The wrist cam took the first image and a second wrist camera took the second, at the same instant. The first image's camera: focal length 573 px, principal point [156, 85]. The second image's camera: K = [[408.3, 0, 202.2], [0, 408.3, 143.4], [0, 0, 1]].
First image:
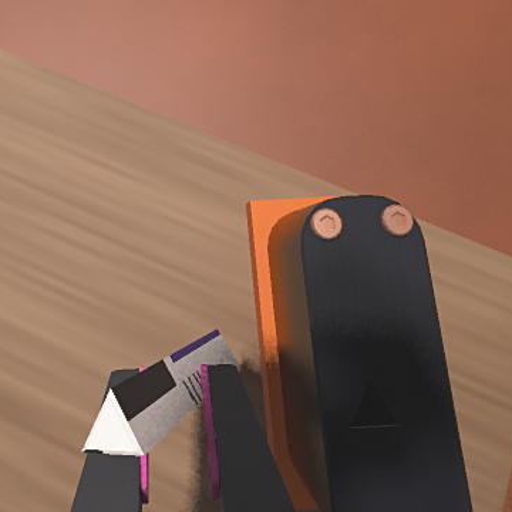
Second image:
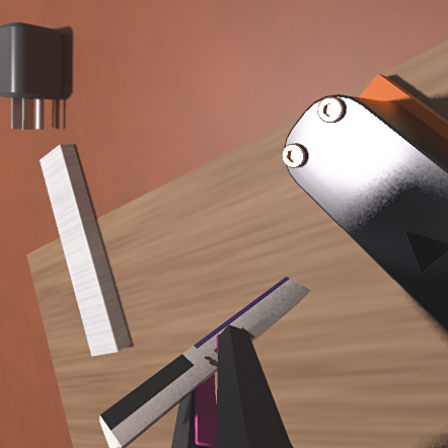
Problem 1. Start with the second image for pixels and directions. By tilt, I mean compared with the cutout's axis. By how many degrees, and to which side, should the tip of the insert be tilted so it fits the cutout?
11° to the left

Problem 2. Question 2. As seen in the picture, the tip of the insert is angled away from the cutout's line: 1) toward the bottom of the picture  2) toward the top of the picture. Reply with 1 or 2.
2

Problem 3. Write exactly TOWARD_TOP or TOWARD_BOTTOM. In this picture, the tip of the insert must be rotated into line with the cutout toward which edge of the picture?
TOWARD_BOTTOM

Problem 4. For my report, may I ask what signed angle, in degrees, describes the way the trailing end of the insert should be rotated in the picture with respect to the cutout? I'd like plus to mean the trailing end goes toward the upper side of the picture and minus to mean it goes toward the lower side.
+13°

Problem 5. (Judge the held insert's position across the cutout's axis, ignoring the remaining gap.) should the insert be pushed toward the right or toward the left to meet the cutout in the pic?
toward the right

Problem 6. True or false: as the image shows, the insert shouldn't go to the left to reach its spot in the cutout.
True

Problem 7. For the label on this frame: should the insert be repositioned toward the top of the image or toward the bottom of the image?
Top
